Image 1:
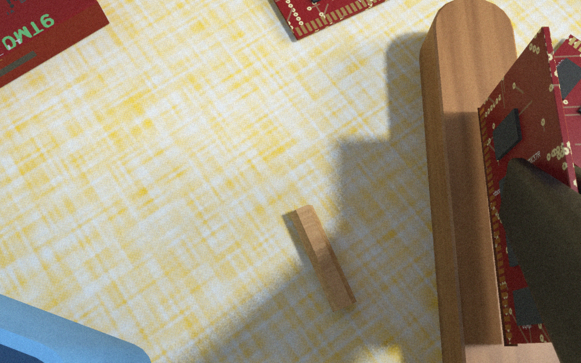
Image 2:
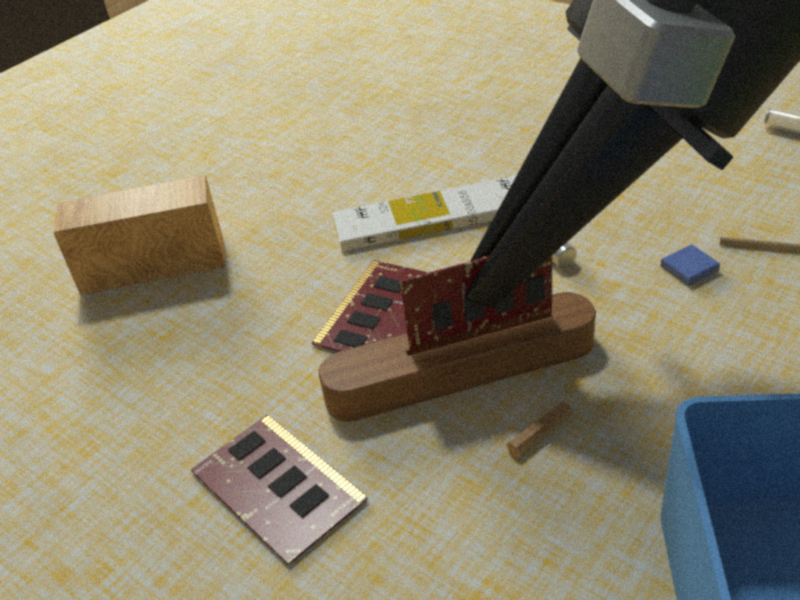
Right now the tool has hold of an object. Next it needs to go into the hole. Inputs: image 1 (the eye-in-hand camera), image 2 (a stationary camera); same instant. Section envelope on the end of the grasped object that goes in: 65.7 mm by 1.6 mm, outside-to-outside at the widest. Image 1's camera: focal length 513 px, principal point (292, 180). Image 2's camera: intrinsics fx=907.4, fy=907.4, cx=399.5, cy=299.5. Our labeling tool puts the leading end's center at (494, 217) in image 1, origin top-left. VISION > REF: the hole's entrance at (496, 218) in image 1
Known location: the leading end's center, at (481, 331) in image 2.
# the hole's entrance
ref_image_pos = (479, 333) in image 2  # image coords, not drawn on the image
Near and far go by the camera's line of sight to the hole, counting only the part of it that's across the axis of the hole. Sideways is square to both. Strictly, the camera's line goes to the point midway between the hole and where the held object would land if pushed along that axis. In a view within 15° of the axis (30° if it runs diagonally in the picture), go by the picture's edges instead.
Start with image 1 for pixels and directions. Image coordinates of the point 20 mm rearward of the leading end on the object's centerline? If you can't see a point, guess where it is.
(525, 197)

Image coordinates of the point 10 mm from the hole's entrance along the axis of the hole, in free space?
(510, 209)

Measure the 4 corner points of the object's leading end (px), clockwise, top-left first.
(479, 113), (484, 113), (512, 338), (506, 338)

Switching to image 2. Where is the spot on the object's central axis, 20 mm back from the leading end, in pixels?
(479, 297)

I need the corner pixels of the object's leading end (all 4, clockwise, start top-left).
(412, 350), (548, 311), (549, 313), (413, 352)

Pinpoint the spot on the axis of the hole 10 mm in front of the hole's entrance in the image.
(479, 316)

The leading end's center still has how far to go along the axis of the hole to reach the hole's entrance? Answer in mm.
2.0 mm

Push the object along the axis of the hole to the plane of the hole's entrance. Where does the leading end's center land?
(481, 335)

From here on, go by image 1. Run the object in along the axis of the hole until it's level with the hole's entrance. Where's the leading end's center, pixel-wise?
(491, 219)

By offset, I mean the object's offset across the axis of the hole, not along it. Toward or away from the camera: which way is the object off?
Toward the camera

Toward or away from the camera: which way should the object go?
Away from the camera

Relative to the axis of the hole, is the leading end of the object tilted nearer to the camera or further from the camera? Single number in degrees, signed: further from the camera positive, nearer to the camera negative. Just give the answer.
0

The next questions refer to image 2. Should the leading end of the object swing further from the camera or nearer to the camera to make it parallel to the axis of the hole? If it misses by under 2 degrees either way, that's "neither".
neither

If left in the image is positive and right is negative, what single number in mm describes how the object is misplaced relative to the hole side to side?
-0.7 mm

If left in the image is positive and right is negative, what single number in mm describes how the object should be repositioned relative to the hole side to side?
+0.7 mm
